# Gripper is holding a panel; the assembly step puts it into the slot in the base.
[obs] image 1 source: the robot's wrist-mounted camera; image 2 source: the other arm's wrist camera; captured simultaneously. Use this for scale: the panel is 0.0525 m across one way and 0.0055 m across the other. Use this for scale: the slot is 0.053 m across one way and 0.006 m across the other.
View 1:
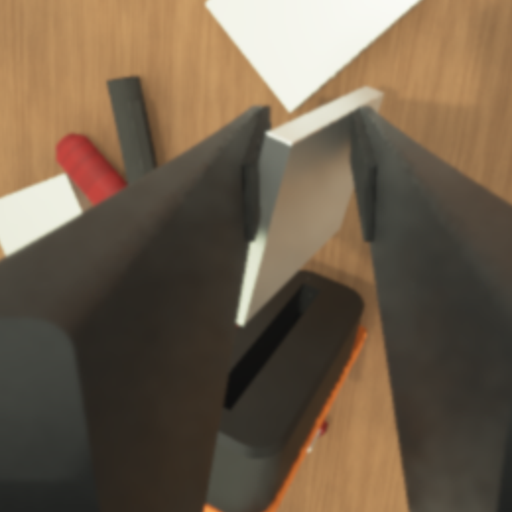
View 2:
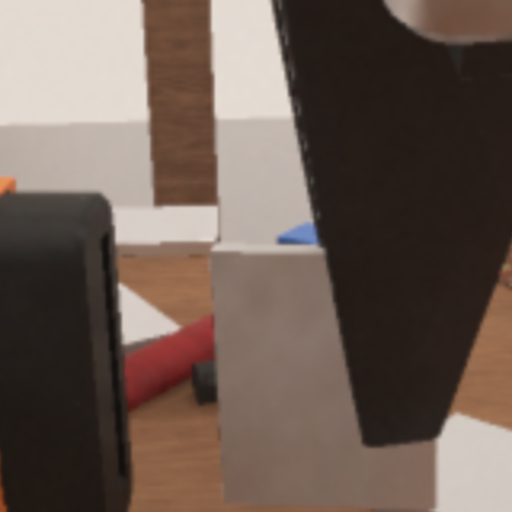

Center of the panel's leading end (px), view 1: (289, 264)
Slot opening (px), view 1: (273, 336)
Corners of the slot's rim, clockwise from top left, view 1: (303, 282), (321, 290), (230, 411), (206, 398)
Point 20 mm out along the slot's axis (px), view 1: (287, 270)
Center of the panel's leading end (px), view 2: (219, 377)
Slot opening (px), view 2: (114, 364)
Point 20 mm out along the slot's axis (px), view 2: (217, 366)
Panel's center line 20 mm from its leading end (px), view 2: (320, 379)
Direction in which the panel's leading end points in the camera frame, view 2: [-1.00, -0.02, 0.07]
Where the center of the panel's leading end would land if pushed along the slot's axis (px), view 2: (115, 375)
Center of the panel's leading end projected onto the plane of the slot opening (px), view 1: (275, 329)
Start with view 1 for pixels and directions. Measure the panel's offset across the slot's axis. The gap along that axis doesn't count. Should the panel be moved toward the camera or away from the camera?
toward the camera
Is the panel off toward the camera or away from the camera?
away from the camera
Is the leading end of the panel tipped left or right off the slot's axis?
Left
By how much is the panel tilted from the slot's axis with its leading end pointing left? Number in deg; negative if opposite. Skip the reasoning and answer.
+4
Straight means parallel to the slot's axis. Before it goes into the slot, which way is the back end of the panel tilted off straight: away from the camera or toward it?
The back end is tilted 3° toward the camera.
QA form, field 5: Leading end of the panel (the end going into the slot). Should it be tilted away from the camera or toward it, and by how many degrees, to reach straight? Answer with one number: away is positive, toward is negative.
-3°
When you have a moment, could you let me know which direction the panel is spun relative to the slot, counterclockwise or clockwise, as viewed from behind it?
Clockwise
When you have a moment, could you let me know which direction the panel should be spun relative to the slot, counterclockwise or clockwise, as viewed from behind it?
Counterclockwise
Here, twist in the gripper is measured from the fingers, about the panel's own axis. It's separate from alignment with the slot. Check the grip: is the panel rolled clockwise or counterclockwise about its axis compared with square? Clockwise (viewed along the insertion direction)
Clockwise
